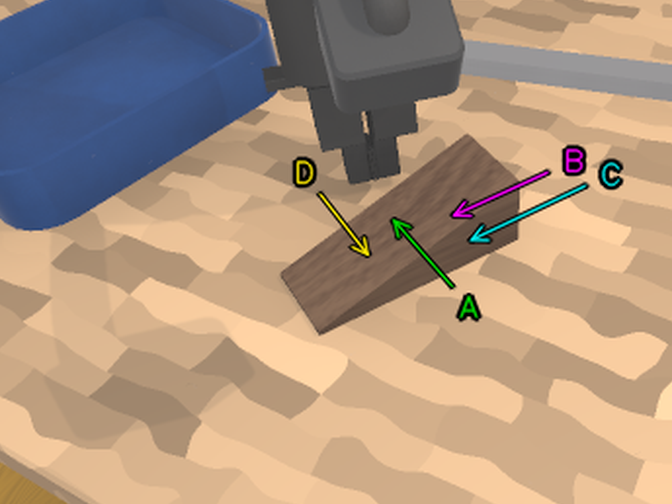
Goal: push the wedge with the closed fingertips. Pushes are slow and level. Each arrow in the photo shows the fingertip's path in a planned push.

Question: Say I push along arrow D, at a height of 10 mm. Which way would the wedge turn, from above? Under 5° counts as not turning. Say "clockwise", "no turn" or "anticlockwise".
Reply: anticlockwise
